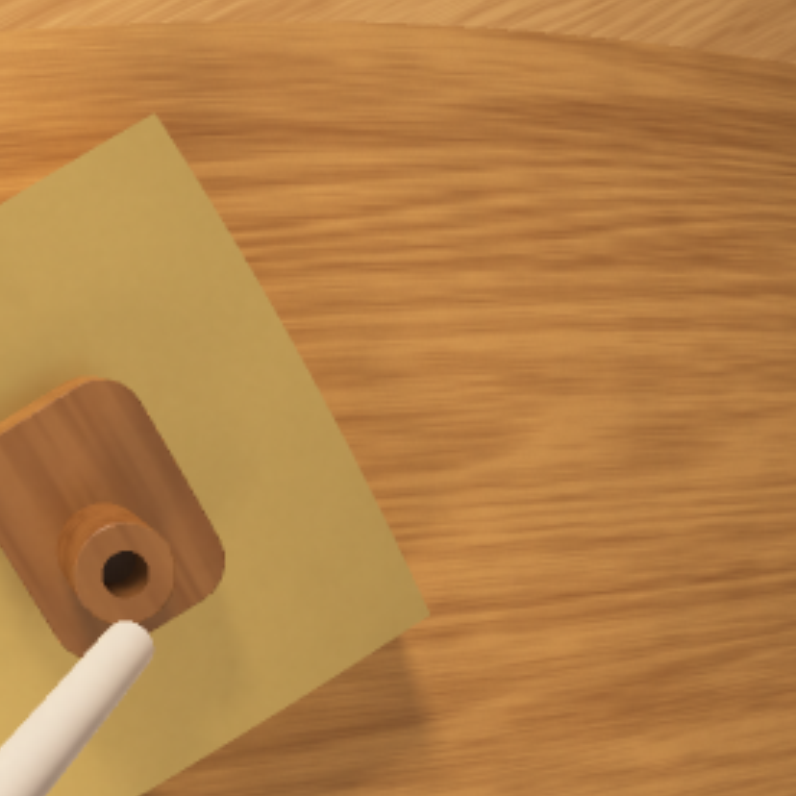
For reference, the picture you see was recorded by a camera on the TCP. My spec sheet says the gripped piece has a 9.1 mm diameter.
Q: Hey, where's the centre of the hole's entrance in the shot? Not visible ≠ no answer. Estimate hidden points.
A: (125, 574)
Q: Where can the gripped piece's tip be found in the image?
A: (128, 646)
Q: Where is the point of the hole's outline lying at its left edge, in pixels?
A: (101, 574)
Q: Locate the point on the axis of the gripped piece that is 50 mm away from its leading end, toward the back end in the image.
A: (9, 787)
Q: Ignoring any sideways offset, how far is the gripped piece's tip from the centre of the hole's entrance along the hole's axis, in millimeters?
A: 36.1 mm
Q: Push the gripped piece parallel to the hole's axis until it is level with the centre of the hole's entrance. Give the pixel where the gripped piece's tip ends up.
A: (95, 599)
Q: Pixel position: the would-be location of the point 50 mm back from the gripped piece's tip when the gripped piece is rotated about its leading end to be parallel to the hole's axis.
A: (198, 747)
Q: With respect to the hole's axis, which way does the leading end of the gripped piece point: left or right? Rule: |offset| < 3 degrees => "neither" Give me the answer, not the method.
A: right
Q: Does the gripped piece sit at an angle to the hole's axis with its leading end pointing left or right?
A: right
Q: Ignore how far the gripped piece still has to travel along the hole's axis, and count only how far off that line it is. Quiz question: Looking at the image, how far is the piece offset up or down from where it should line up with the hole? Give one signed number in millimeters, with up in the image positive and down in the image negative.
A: -5.1 mm
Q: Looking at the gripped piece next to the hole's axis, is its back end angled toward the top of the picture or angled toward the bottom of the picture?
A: down
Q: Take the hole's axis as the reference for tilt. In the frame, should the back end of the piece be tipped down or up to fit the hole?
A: up
